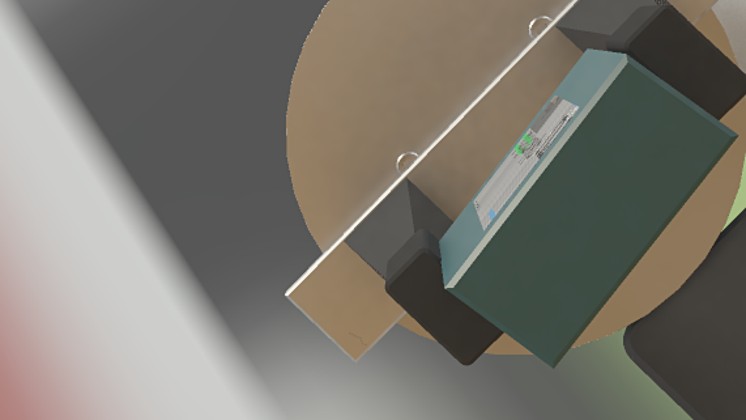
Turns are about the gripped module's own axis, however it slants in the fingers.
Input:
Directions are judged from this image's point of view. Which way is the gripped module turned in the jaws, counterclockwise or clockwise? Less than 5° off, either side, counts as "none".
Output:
counterclockwise

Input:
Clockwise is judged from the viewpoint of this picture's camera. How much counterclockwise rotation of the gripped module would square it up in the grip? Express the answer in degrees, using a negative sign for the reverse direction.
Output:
-7
